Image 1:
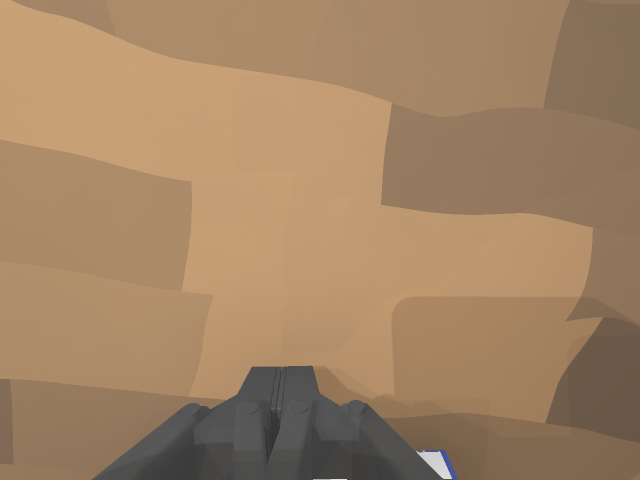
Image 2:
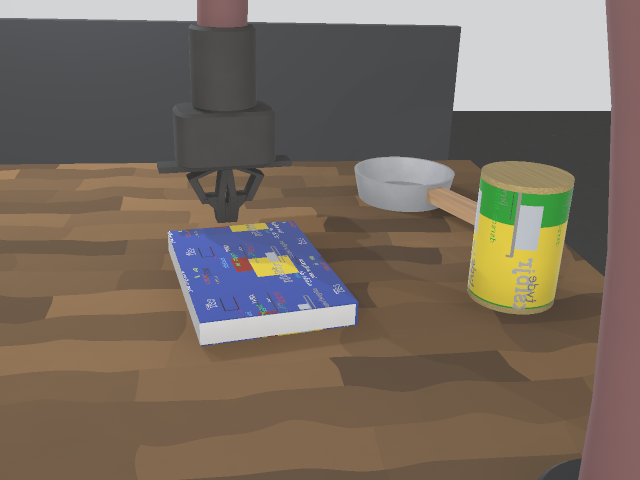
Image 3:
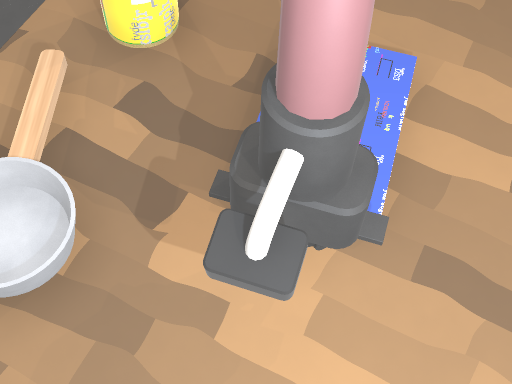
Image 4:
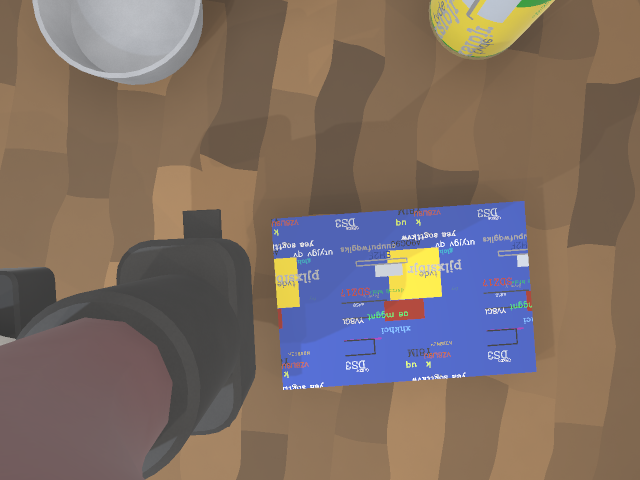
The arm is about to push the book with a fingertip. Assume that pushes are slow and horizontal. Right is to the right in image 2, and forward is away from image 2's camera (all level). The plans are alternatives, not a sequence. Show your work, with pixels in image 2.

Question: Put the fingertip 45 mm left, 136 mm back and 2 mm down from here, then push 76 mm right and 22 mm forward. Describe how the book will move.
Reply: Center of mass: [253, 273]
Path: [155, 277] to [246, 269]
Looking along the push, its line passes 11 mm left of the center of mass.
Pushing on the left turns it clockwise.
Answer: It slides, and turns clockwise by about 5° (seen from above).

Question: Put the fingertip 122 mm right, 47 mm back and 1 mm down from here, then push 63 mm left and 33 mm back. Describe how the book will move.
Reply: Center of mass: [253, 273]
Path: [345, 240] to [279, 252]
Looking along the push, its line passes 30 mm right of the center of mass.
Pushing on the right turns it counterclockwise.
Answer: It slides, and turns counterclockwise by about 10° (seen from above).

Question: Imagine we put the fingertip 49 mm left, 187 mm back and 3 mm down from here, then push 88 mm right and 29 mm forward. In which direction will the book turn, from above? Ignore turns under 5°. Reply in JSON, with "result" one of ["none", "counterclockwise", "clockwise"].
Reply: Center of mass: [253, 273]
Path: [136, 305] to [250, 292]
Looking along the push, its line passes 33 mm right of the center of mass.
Pushing on the right turns it counterclockwise.
Answer: {"result": "counterclockwise"}

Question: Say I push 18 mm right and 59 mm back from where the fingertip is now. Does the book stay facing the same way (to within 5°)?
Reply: Center of mass: [253, 273]
Path: [226, 219] to [237, 242]
Looking along the push, its line passes 1 mm right of the center of mass.
That leaves almost no lever to turn it.
Answer: Yes

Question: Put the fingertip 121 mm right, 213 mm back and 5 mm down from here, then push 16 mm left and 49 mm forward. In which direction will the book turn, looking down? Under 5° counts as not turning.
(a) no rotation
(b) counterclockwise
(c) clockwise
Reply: Center of mass: [253, 273]
Path: [352, 329] to [330, 299]
Looking along the push, its line passes 51 mm right of the center of mass.
Pushing on the right turns it counterclockwise.
Answer: b
